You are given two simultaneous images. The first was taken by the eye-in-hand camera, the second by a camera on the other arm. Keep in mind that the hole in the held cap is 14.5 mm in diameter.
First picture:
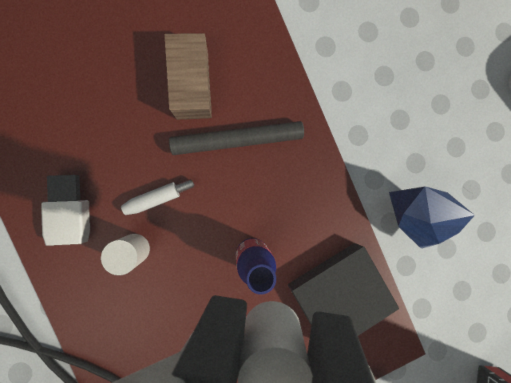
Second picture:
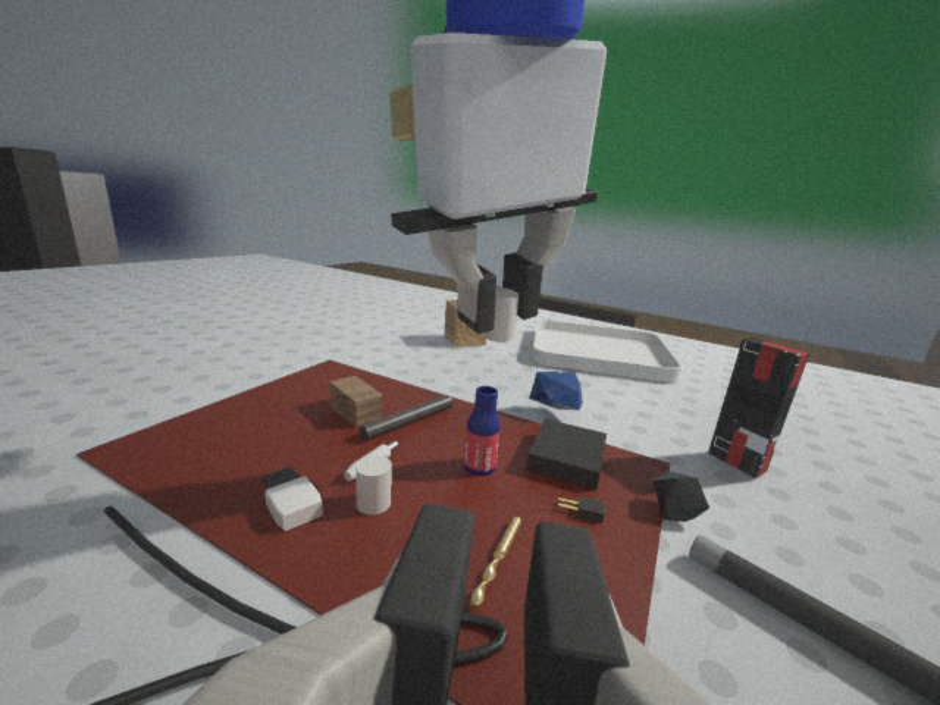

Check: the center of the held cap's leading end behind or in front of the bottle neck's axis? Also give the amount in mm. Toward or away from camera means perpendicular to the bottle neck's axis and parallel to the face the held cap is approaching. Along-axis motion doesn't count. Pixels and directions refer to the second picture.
4.1 mm in front
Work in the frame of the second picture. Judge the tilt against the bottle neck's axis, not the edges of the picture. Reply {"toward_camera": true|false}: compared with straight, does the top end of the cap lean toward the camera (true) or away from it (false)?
{"toward_camera": true}
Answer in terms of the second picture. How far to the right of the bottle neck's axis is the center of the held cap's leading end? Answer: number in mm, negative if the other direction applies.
+3.3
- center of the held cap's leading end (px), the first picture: [271, 327]
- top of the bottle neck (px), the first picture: [261, 279]
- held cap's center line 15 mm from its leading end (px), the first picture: [273, 357]
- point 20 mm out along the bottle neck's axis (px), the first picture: [266, 294]
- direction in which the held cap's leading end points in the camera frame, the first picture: [0.02, -0.09, 1.00]
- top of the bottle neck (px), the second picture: [487, 390]
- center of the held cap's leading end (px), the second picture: [498, 335]
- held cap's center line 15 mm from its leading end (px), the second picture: [500, 310]
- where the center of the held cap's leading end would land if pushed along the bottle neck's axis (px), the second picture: [492, 393]
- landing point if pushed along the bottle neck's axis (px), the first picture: [260, 291]
